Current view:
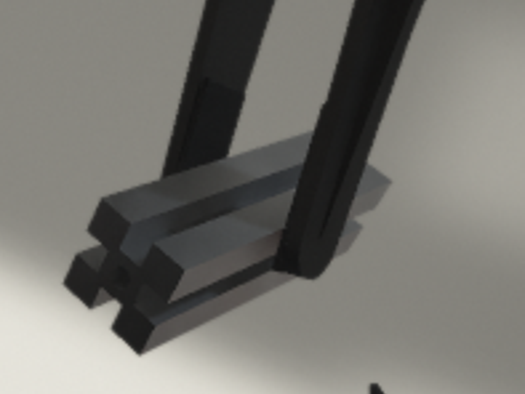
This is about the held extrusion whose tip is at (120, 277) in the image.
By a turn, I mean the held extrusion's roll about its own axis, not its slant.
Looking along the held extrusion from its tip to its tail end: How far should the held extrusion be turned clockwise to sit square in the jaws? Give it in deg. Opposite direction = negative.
-22
